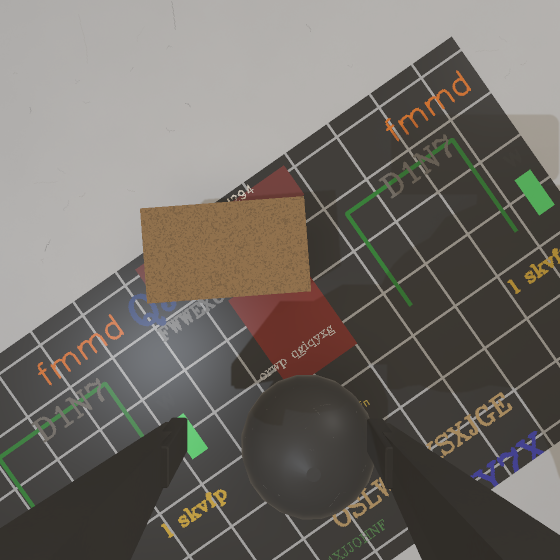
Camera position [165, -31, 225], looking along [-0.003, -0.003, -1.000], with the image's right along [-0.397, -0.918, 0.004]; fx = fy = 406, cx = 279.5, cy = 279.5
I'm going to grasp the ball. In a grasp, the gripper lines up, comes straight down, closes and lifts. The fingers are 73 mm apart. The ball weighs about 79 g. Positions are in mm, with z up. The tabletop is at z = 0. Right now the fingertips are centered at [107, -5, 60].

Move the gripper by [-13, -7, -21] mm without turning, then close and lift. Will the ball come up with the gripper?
Yes

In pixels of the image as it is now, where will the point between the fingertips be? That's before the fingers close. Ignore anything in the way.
[303, 437]

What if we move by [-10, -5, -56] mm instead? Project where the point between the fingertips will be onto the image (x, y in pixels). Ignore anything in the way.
[294, 409]

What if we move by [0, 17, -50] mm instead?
[247, 412]

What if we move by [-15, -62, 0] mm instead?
[432, 407]

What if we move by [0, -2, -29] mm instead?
[280, 410]
